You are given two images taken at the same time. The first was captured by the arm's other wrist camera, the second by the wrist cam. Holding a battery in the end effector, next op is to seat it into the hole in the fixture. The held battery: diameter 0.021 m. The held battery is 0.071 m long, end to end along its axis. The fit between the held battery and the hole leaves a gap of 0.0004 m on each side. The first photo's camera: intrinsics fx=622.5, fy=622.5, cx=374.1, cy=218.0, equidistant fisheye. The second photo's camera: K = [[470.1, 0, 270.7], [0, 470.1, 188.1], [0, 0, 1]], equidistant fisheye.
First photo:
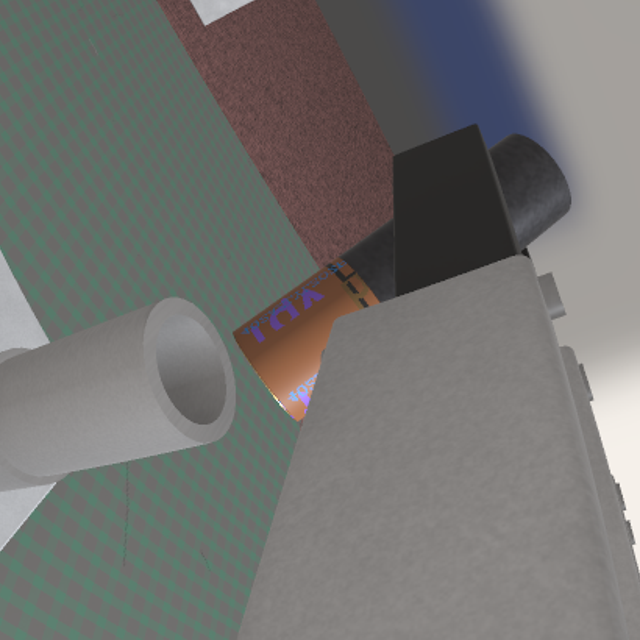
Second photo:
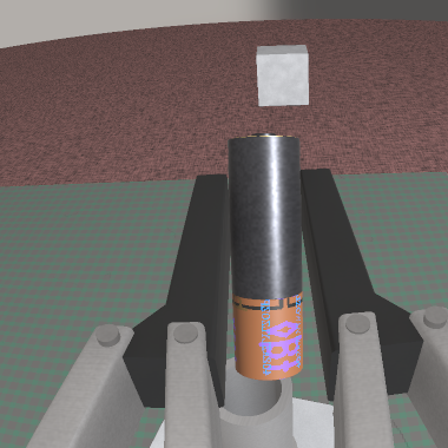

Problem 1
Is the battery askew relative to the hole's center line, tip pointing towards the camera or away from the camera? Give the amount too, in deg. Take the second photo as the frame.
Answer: Towards, 30 deg
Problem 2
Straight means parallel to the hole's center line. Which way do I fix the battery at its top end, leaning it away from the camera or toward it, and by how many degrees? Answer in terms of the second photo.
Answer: Toward the camera, 30°
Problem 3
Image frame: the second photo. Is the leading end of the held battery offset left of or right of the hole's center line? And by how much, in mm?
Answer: Right, 7.2 mm
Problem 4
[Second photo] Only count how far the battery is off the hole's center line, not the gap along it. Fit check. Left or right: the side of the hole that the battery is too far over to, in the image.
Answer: Right
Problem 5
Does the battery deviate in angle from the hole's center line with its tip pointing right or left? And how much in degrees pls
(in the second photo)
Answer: Left, 3 deg
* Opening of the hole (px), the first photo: [193, 369]
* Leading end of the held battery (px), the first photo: [263, 377]
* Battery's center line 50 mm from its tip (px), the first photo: [467, 228]
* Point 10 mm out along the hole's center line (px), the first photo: [235, 355]
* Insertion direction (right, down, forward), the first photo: [-0.91, 0.35, 0.24]
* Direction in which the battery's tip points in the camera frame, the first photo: [-0.79, 0.56, -0.23]
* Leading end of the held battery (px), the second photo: [269, 367]
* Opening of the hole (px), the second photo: [248, 388]
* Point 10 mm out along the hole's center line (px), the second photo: [246, 371]
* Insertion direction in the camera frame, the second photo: [0.04, 0.85, 0.53]
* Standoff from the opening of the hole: 11.7 mm
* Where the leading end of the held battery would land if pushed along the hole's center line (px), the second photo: [270, 387]
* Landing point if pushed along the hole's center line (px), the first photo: [214, 391]
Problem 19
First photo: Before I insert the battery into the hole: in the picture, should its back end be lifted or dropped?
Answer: Dropped
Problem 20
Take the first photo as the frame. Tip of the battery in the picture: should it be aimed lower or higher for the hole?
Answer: higher
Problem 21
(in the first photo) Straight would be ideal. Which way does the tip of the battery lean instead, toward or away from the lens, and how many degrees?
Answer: Toward the lens, 25°
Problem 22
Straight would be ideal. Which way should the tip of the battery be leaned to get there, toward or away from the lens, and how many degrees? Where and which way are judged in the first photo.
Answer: Away from the lens, 25°
